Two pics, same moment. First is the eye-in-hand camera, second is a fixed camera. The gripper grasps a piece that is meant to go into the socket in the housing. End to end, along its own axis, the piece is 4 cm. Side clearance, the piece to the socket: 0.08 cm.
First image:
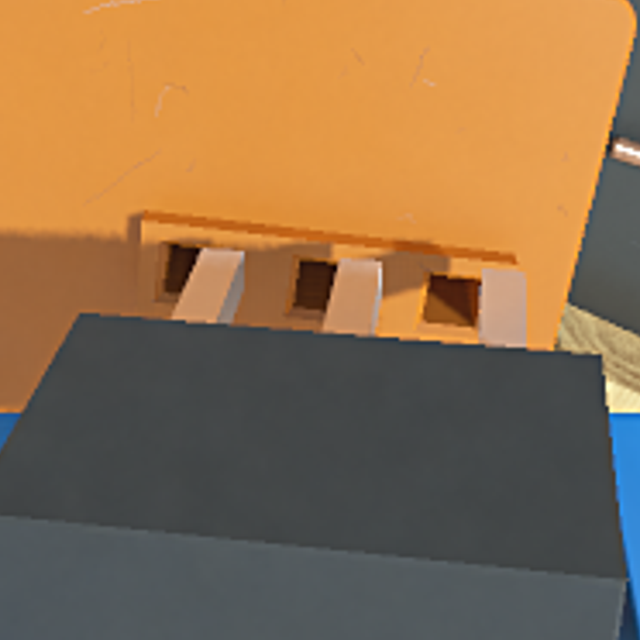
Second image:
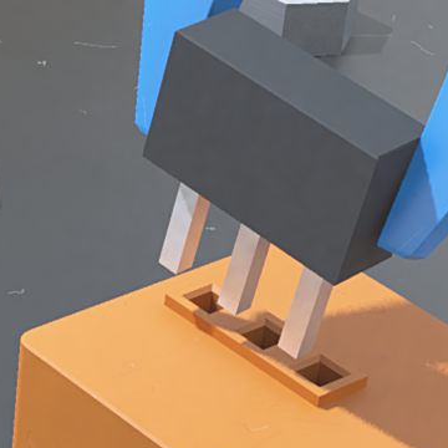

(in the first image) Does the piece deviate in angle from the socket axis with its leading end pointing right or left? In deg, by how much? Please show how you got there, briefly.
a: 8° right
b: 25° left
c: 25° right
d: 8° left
Leading end at (360, 277)
30 mm back along its center line: (309, 519)
If it were straight, that would be at (378, 513)
The difference has a component of 69.3 px left
At about 15.63 px/mm, that's 69.3 / 15.63 = 4.4 mm
Its tail end leans asin(4.4 / 30) = 8° that way, so its leading end points right
Answer: a
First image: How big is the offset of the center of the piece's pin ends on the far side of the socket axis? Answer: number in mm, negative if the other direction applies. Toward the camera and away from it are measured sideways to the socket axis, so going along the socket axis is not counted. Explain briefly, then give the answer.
The first image: leading end at (360, 277), socket at (324, 290)
The second image: leading end at (233, 305), socket at (264, 333)
Let g be the gap along the axis, d the offset away from the first image's camera, and s the offset to the right in the first image
s ≈ 3.3 mm
In the first image it looks -1.0 mm out along the axis: 0.51 g + 0.86 d - 0.02 s = -1.0
In the second image it looks 3.6 mm out along the axis: 0.85 g + 0.44 d + 0.28 s = 3.6
Solving: g = 5.4 mm, d = -4.3 mm
Answer: -4.3
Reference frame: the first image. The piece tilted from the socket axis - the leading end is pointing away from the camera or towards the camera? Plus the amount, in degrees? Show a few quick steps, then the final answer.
If it were straight, the piece would be seen about 30° from end-on
It's seen about 32° from end-on
Its tail end leans 32 - 30 = 2° away from the camera, so its leading end points towards the camera
Answer: 2° towards
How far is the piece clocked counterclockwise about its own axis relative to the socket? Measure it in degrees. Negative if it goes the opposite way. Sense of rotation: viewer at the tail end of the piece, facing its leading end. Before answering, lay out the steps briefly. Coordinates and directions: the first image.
Across its leading end, its midline runs from (203, 266) to (523, 289)
Matched to the socket, that would run from (204, 247) to (520, 308)
So it's rolled about 8° counterclockwise
Answer: 8
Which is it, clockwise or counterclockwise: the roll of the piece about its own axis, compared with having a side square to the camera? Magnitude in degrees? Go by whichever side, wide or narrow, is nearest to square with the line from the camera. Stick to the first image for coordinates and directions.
9° counterclockwise
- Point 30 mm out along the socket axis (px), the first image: (328, 512)
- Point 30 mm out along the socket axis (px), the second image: (290, 157)
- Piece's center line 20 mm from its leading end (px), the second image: (267, 195)
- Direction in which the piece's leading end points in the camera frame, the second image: [-0.14, 0.75, 0.65]
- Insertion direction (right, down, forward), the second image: [-0.02, 0.81, 0.59]
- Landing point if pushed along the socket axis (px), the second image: (229, 335)
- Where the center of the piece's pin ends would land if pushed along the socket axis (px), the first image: (358, 248)
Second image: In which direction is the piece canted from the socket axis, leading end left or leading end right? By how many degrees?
8° left
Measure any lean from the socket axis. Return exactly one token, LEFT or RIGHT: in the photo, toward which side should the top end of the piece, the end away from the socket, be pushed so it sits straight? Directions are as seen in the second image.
LEFT
